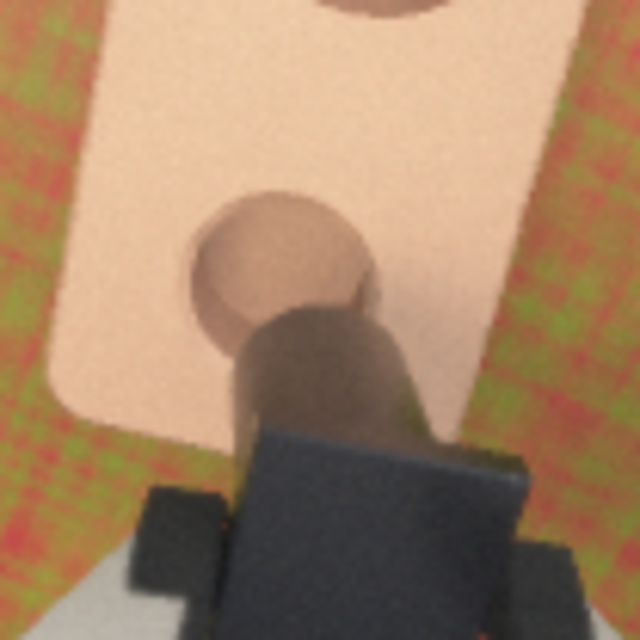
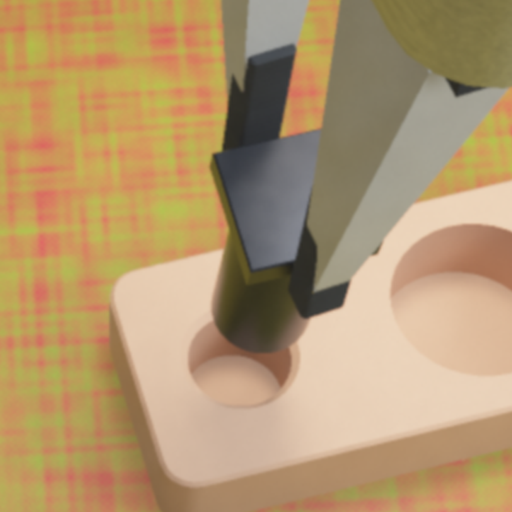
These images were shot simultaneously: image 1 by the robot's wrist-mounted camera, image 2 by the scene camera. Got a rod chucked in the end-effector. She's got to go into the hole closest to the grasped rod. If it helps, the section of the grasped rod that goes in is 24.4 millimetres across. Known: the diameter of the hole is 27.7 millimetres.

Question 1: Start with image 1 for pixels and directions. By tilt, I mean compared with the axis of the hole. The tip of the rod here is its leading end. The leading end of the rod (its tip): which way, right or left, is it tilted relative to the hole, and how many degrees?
Left, 6.3°
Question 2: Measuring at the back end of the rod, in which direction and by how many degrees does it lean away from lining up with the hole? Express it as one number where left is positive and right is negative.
-6.3°
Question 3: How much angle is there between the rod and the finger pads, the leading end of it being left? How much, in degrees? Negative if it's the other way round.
6.3
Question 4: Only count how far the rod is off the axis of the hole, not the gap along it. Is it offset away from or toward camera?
Away
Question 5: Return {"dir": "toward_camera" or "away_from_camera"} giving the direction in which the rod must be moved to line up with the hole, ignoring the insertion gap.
{"dir": "toward_camera"}
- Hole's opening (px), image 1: (278, 293)
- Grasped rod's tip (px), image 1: (319, 391)
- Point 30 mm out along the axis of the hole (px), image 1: (267, 354)
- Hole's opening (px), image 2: (240, 355)
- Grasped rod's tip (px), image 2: (261, 307)
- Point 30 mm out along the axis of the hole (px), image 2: (250, 297)
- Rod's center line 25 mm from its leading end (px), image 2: (276, 260)
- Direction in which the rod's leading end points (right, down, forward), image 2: [0.02, 0.28, 0.96]
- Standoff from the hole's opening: 38.3 mm
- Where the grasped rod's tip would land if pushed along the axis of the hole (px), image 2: (247, 381)
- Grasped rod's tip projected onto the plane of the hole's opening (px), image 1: (326, 307)
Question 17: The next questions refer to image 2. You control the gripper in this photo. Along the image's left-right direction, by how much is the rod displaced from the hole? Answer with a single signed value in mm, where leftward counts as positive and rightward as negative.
-3.0 mm
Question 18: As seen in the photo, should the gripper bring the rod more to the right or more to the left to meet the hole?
It should bring it more to the left.
